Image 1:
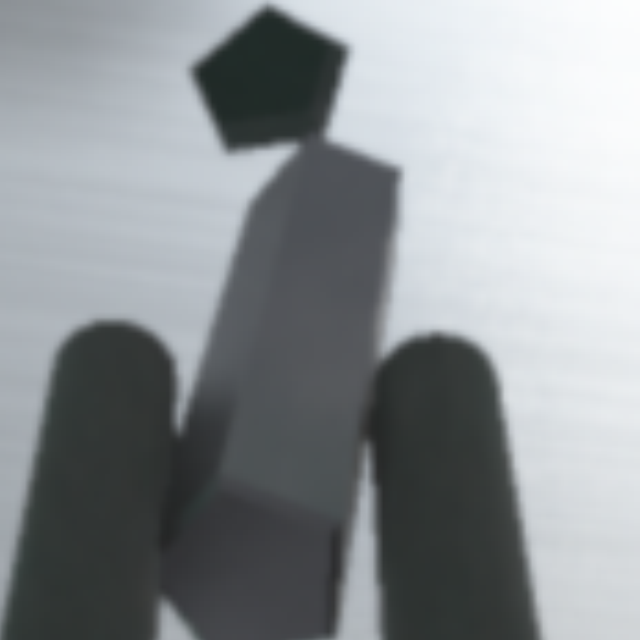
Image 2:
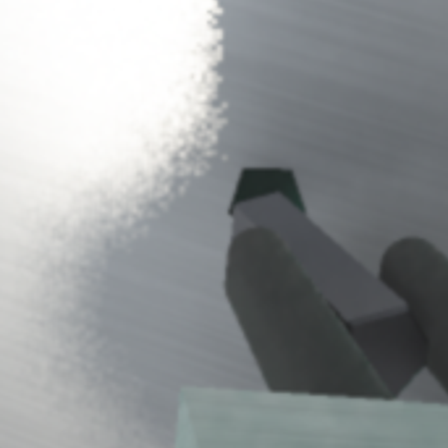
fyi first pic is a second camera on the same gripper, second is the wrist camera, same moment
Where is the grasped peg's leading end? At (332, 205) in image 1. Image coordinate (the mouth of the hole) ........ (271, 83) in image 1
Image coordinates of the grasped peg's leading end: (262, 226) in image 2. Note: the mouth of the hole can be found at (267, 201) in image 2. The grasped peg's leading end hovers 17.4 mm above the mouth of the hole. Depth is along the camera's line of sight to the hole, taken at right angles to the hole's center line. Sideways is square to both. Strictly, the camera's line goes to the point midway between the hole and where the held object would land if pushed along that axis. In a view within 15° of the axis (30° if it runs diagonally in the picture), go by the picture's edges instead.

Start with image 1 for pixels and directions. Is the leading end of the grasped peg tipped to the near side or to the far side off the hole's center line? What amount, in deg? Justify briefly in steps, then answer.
Leading end at (332, 205)
30 mm back along its center line: (275, 458)
If it were straight, that would be at (476, 498)
The difference has a component of 105.6 px to the near side
At about 17.99 px/mm, that's 105.6 / 17.99 = 5.9 mm
Its tail end leans asin(5.9 / 30) = 11° that way, so its leading end points to the far side
Answer: far side, 11 degrees

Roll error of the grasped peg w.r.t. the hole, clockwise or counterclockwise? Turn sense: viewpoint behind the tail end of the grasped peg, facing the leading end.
counterclockwise

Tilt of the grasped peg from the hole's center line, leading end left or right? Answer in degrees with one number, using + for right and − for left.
+15

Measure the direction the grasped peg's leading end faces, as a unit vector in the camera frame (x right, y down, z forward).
[0.12, -0.25, 0.96]

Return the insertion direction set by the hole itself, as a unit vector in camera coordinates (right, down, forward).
[-0.19, -0.32, 0.93]

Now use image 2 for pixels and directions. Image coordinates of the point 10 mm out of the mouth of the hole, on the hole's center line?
(264, 214)

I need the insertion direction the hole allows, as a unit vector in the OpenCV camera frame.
[0.25, -0.11, 0.96]

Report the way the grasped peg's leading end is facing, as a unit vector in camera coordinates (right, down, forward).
[-0.06, -0.20, 0.98]

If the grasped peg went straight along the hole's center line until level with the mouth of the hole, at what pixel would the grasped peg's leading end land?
(267, 202)

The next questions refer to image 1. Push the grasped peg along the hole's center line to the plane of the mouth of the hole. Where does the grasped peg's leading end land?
(271, 81)

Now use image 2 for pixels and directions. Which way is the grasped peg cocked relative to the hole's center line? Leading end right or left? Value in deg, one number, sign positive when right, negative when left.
-18
